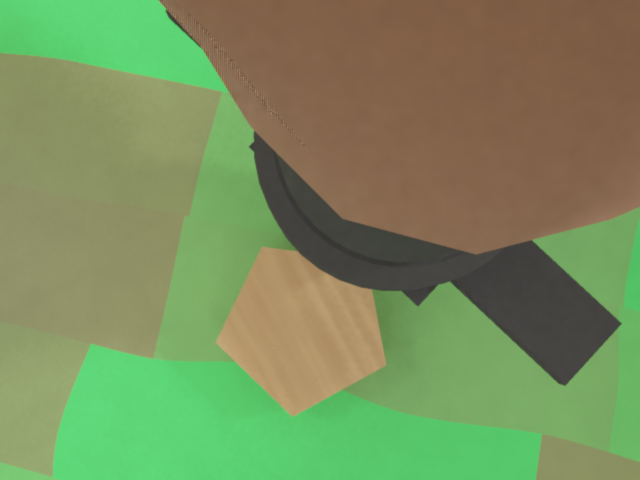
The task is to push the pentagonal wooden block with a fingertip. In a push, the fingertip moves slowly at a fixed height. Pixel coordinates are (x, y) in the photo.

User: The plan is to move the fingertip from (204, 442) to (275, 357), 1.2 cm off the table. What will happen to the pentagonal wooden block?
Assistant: It slides along with almost no turn.
